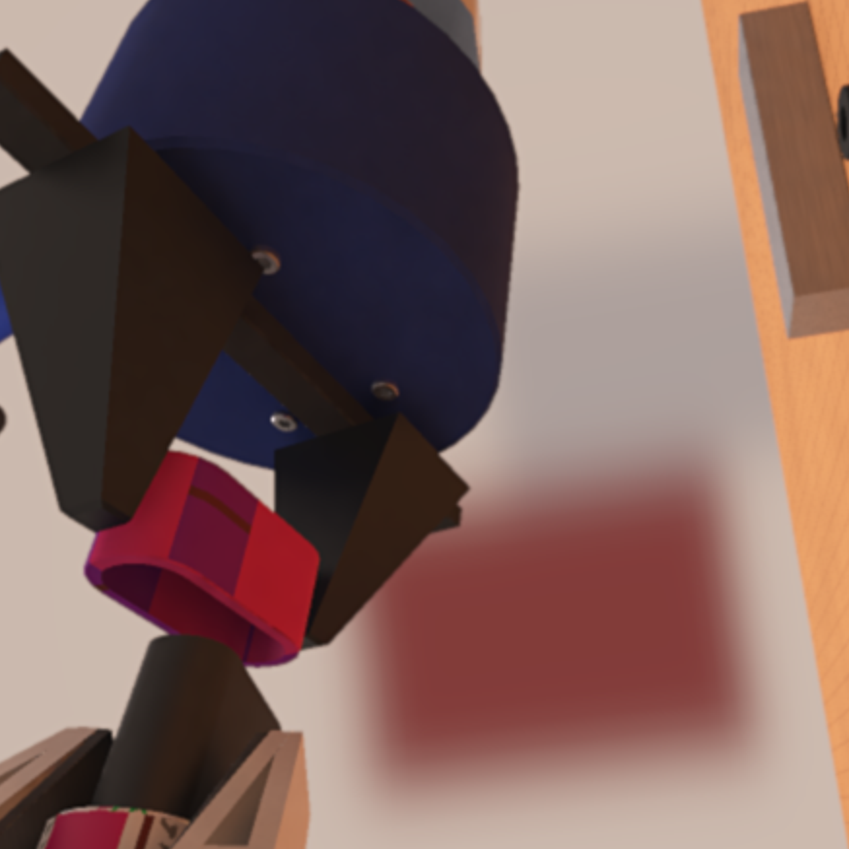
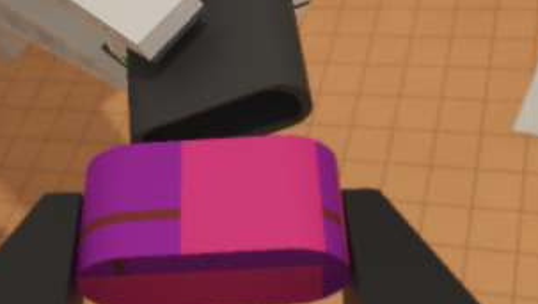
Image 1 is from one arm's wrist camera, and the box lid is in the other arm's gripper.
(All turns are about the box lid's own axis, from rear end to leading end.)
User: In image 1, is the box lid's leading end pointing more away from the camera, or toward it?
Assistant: Toward

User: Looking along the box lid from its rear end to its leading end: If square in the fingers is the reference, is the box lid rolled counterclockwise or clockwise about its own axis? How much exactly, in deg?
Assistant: Counterclockwise, 5°

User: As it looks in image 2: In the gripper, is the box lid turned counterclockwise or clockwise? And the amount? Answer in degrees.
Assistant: Counterclockwise, 5°

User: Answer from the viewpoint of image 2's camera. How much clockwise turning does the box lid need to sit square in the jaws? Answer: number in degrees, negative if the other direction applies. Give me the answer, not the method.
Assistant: 5
